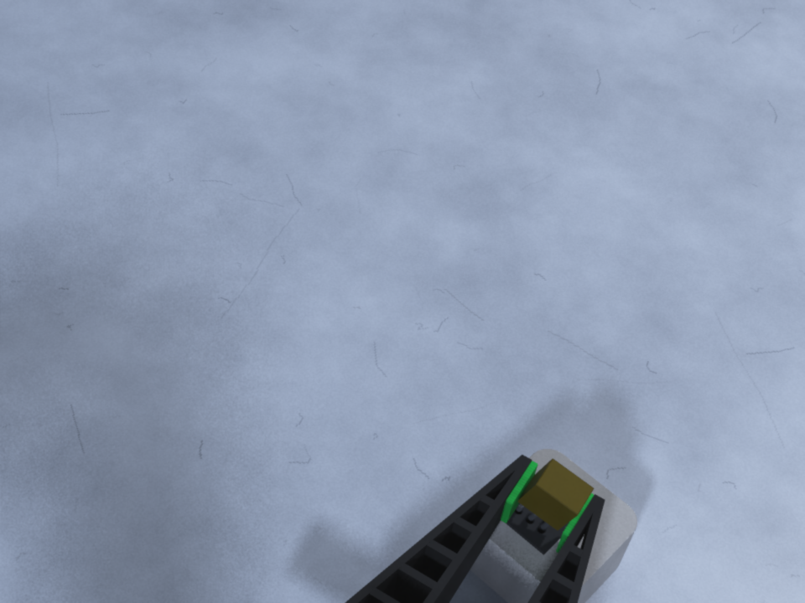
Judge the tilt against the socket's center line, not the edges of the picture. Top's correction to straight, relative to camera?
10.7° away from the camera.
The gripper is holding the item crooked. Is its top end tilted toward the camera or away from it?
toward
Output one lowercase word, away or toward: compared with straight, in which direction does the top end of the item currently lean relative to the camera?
toward
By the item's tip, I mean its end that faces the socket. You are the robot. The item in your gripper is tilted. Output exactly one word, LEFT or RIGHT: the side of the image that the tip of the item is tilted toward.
LEFT
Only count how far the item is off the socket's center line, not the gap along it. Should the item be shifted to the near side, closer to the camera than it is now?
No
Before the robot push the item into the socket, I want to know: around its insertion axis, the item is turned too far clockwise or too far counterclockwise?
Too far counterclockwise
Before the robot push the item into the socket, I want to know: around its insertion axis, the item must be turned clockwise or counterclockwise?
Clockwise
